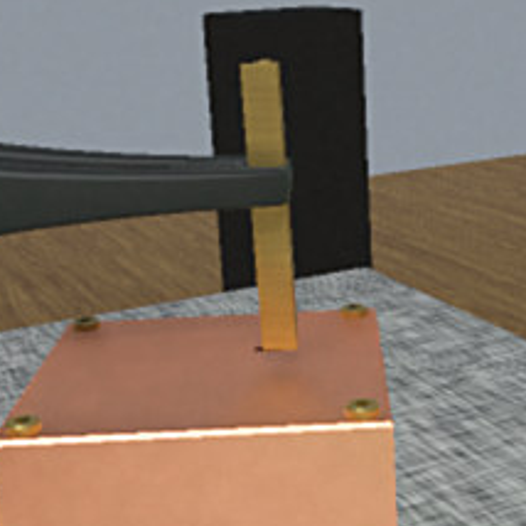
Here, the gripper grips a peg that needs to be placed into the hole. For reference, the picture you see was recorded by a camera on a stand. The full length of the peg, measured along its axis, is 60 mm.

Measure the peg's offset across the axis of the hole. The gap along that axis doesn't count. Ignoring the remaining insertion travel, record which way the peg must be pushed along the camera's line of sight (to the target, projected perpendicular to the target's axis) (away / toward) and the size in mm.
Away, 11.7 mm

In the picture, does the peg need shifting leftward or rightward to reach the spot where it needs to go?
It needs shifting leftward.

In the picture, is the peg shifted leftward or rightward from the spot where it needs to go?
It's shifted rightward.

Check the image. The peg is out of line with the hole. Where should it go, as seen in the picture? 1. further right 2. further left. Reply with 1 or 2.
2
